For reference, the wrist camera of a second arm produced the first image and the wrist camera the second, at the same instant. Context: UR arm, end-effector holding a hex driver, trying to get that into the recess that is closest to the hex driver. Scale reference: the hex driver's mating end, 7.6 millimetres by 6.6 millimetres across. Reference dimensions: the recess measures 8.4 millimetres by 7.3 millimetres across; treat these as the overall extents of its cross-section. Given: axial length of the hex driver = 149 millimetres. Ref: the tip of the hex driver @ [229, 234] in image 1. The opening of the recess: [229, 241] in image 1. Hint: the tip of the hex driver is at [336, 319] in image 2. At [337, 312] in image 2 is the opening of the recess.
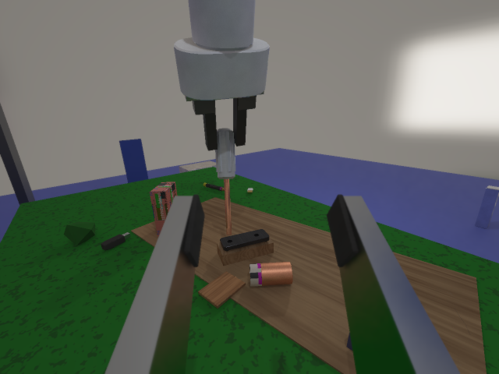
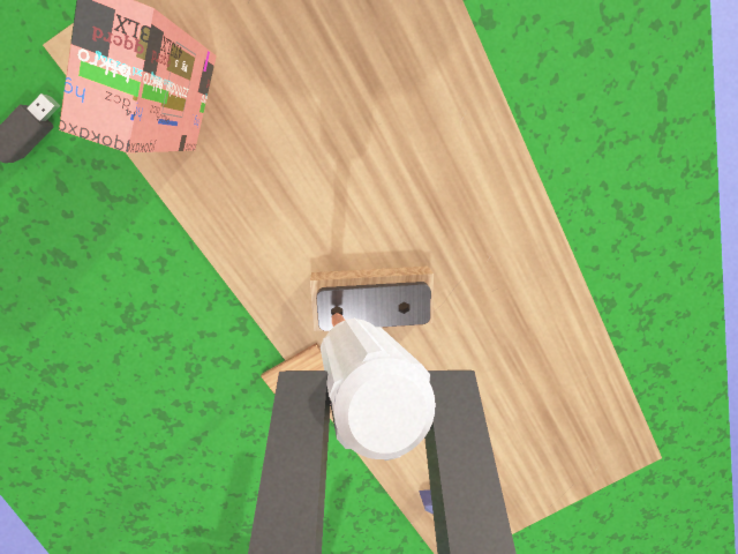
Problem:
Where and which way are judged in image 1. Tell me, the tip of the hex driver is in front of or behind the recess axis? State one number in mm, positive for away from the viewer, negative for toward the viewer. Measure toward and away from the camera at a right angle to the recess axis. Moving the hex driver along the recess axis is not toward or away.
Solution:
-0.1
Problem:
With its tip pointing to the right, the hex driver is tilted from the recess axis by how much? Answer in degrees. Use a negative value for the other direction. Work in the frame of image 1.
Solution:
-1
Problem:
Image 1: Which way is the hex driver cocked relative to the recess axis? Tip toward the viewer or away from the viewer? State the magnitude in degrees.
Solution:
16 degrees toward
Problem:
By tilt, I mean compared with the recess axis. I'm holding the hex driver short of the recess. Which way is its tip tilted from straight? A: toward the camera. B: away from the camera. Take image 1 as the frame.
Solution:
A
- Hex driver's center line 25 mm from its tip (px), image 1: [228, 217]
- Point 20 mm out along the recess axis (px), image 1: [228, 228]
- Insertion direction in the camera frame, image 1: [0.04, 0.95, 0.32]
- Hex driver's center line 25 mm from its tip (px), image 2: [340, 326]
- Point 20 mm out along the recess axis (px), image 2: [337, 325]
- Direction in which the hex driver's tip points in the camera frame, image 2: [-0.16, -0.05, 0.99]
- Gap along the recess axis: 10.7 mm
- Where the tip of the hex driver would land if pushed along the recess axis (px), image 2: [336, 312]
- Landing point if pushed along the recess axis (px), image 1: [229, 241]
